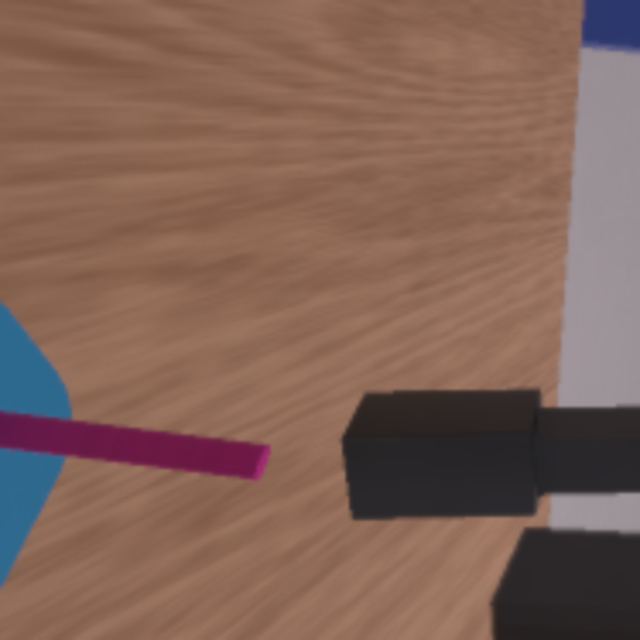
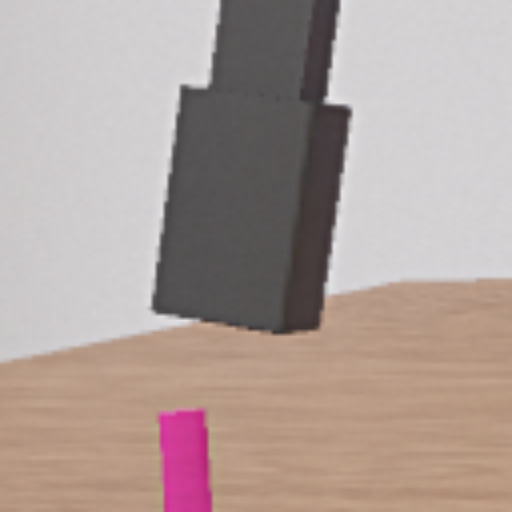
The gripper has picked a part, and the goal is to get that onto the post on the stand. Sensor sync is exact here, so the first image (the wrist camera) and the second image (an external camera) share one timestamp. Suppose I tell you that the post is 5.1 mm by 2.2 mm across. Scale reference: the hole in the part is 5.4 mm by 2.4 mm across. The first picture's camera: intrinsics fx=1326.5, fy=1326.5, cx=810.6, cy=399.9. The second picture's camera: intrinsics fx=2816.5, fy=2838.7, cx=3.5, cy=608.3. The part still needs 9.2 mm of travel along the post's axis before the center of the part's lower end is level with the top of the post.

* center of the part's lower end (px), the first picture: [358, 454]
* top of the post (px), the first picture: [262, 462]
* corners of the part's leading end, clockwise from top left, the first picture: [365, 389], [374, 469], [351, 523], [339, 437]
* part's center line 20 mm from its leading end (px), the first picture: [515, 451]
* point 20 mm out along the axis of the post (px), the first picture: [420, 482]
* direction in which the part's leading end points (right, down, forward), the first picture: [-0.99, 0.02, -0.10]
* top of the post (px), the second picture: [182, 410]
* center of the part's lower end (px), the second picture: [235, 321]
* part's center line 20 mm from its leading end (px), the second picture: [263, 125]
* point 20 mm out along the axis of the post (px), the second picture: [169, 217]
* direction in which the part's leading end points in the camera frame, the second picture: [-0.12, 0.97, 0.20]
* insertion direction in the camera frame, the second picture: [0.08, 0.98, 0.18]
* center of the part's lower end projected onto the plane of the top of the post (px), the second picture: [241, 410]
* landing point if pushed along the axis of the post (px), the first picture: [289, 445]
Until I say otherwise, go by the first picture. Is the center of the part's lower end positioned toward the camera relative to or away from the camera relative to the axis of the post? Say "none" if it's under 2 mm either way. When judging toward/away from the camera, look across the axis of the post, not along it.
away
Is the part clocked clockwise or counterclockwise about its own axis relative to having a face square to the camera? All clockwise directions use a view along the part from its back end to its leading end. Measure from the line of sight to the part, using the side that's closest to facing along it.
counterclockwise
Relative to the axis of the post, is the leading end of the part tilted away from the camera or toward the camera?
toward
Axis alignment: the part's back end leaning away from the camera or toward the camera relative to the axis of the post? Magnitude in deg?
away, 8°
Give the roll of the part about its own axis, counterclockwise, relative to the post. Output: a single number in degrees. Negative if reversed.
-33
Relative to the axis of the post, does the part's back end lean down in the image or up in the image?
up
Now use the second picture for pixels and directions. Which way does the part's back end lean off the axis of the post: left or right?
right
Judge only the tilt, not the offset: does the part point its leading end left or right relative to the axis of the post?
left
